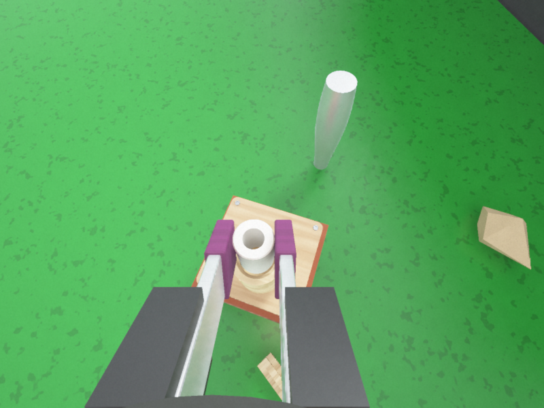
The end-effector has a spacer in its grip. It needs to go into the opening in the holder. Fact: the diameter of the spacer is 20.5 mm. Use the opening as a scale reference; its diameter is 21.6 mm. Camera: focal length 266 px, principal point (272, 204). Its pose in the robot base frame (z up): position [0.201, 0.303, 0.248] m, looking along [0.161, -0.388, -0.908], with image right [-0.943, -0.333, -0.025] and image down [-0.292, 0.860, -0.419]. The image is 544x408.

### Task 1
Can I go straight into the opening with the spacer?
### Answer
Yes. It's lined up and straight, so push it straight in.

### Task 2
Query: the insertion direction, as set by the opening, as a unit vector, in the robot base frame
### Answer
[0.00, 0.00, -1.00]

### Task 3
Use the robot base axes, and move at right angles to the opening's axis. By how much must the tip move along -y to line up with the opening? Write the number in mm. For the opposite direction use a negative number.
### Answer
0.1

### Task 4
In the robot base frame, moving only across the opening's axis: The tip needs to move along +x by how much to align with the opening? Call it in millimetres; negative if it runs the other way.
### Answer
0.0

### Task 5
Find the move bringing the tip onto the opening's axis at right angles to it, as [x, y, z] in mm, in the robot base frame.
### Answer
[0.0, -0.1, 0.0]

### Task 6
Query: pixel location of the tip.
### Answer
(256, 256)

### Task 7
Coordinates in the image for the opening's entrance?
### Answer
(257, 256)

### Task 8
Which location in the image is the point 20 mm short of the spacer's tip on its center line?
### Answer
(254, 246)

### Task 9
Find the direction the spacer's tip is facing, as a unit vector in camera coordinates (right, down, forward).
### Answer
[0.00, 0.44, 0.90]

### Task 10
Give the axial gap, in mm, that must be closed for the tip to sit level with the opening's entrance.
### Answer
Unclear from nearly end-on: roughly 0 to 9 mm. A look from the side would settle it.

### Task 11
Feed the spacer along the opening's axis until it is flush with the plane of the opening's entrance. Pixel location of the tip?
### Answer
(257, 257)
